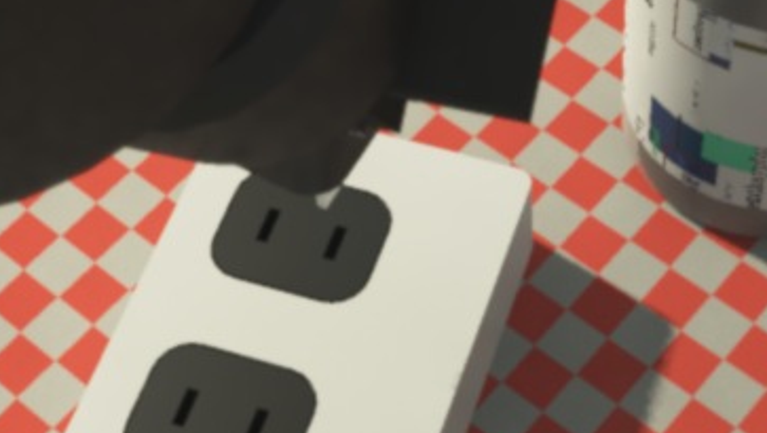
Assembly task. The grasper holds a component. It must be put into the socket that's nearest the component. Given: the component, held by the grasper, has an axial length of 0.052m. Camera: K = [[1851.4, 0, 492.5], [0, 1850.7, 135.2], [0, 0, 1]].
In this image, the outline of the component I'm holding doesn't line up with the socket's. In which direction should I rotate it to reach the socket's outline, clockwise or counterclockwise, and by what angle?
Counterclockwise, 10°.

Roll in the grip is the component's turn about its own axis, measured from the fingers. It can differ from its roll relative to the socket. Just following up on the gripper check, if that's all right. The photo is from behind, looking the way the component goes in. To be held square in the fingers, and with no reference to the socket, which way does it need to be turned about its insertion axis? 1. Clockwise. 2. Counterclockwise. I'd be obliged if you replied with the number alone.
2

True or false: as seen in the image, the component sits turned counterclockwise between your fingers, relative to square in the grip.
False

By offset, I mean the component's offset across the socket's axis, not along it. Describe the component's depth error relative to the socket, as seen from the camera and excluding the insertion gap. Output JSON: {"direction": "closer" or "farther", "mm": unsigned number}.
{"direction": "closer", "mm": 7}

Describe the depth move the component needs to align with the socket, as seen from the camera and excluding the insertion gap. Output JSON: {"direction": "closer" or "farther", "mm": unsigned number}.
{"direction": "farther", "mm": 7}

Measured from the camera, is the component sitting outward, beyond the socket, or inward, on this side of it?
Inward

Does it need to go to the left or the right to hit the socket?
left

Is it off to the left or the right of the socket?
right
